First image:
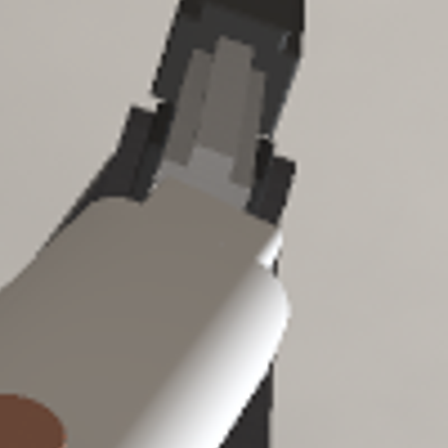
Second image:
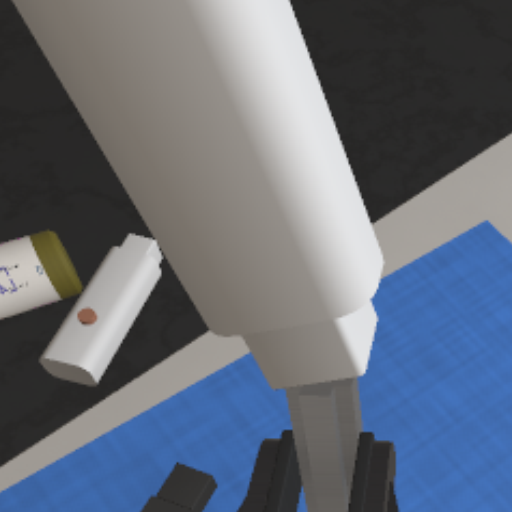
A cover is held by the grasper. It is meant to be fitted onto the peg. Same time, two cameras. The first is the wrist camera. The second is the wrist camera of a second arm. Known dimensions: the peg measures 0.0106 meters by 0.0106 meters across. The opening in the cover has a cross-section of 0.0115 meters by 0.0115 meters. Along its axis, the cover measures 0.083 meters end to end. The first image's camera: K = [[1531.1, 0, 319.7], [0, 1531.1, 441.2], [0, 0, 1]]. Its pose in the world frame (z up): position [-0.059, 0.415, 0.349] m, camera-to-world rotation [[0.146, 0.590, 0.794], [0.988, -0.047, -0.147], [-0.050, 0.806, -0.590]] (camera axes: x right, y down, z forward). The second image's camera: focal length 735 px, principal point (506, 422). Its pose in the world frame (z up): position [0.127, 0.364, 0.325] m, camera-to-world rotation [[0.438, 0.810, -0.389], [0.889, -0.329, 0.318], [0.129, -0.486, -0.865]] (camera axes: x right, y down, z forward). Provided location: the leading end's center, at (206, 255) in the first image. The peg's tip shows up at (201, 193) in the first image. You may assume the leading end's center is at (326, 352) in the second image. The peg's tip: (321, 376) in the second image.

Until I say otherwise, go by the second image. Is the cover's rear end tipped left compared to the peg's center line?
Yes

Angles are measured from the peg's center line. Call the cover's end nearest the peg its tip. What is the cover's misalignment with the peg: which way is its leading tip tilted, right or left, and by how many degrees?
Right, 15 degrees

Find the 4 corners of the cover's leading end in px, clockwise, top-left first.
(291, 331), (379, 316), (365, 377), (269, 392)

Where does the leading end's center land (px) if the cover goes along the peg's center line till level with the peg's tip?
(331, 391)

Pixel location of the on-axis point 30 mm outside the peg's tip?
(294, 193)

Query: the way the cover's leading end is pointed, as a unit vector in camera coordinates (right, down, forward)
[0.20, 0.71, 0.68]

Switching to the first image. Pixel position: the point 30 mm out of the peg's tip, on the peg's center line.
(178, 302)

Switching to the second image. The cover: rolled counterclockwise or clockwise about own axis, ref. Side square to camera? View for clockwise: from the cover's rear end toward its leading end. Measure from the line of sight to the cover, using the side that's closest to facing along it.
Clockwise

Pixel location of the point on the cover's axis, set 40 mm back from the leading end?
(198, 82)

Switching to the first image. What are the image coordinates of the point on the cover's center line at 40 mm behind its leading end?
(63, 432)

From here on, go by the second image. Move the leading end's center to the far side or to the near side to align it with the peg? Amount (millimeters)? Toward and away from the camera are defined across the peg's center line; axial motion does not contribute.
Far side, 5 mm

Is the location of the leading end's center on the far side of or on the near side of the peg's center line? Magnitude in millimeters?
Near side, 5 mm

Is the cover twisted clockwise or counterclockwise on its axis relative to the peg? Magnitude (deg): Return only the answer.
Clockwise, 2 degrees

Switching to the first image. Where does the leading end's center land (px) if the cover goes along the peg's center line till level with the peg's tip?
(210, 231)

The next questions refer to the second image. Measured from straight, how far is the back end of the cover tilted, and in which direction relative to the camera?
3°, toward the camera

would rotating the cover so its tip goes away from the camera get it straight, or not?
no

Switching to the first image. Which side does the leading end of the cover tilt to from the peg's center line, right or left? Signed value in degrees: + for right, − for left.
14

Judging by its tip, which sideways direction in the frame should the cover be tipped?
Left
